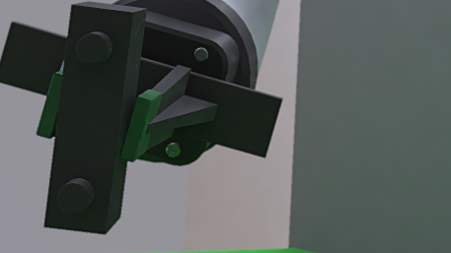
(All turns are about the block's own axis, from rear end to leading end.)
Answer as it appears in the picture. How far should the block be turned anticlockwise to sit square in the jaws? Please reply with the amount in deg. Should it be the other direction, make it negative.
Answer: -9

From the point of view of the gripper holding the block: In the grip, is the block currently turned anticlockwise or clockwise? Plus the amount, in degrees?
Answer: 9° clockwise

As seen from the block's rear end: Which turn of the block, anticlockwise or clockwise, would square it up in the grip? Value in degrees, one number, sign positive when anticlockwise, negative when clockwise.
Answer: 9
